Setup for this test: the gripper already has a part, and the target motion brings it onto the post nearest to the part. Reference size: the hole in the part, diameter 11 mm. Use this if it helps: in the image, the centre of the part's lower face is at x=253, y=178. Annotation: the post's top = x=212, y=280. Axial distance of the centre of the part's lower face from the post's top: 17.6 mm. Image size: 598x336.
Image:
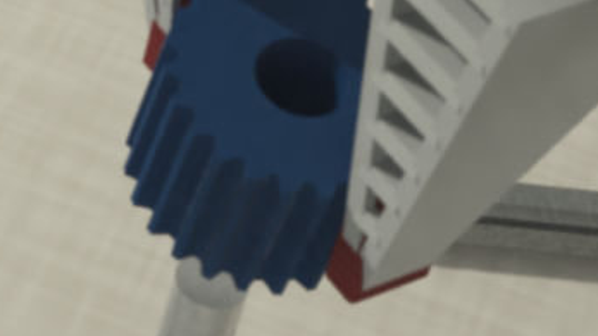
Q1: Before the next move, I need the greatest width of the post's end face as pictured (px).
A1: 77 px

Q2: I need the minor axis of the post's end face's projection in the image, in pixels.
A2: 54 px

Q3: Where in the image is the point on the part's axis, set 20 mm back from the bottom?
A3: x=297, y=85

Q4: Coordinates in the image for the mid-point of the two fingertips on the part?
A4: x=279, y=166

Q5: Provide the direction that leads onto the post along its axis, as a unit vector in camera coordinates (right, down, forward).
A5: [-0.12, 0.76, 0.64]

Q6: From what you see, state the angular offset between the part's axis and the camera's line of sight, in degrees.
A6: 36 degrees

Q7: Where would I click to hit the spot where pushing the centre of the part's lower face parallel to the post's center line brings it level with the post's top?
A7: x=223, y=276

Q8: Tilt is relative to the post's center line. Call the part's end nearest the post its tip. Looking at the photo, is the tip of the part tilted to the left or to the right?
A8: To the left.

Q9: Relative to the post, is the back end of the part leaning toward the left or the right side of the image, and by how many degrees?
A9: Toward the right side, 5 degrees

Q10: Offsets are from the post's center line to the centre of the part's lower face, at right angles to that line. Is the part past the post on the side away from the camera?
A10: Yes

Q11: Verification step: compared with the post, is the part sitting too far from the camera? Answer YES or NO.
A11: YES

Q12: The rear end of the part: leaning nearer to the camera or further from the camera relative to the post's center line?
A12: Nearer
